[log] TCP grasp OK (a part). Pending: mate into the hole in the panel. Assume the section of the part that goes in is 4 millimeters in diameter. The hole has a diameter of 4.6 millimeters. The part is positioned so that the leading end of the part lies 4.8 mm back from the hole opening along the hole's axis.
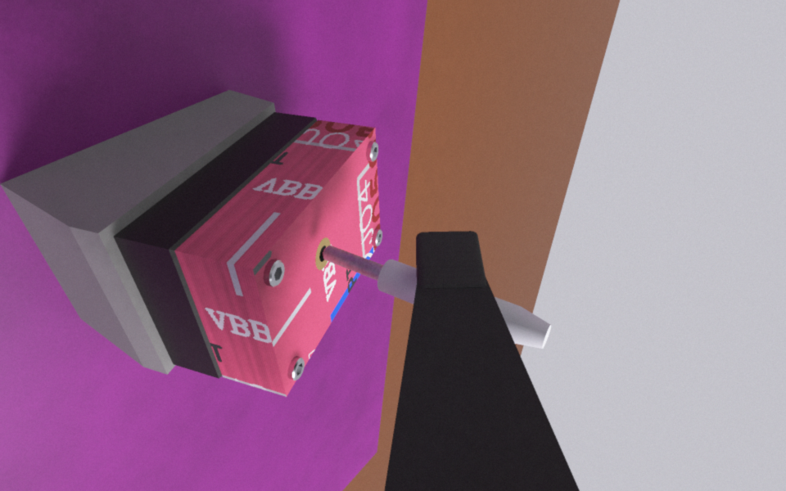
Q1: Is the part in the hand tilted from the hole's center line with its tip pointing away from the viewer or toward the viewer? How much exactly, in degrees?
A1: 8.7° away

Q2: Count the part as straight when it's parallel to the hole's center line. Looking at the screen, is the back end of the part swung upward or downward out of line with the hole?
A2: downward

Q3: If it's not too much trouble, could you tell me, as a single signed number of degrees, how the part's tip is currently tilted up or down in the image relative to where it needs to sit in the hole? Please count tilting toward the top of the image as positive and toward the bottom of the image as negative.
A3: +7.7°

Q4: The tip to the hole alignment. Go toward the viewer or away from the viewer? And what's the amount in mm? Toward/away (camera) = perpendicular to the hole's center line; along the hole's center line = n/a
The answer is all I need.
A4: 9 mm away

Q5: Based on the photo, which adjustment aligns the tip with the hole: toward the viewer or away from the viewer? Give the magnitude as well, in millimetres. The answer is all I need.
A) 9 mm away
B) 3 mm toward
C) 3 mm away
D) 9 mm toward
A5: A

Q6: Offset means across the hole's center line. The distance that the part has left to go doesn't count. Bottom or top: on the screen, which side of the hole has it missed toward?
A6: top

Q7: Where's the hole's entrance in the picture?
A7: x=323, y=253

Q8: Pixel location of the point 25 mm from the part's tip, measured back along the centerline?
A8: x=412, y=284

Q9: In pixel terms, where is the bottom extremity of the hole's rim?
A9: x=321, y=261

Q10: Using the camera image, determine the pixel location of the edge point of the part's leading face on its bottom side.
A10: x=324, y=257

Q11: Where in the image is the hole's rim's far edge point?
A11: x=326, y=254

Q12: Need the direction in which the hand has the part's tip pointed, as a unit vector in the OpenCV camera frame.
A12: [-0.86, -0.30, 0.42]

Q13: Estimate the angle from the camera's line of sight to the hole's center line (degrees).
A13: 66.3

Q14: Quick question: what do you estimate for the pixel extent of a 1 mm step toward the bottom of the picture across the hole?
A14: 3.6

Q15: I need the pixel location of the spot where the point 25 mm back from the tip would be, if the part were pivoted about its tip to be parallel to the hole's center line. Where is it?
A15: x=420, y=272

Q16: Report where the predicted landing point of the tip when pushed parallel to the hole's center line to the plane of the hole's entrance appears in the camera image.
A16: x=309, y=248
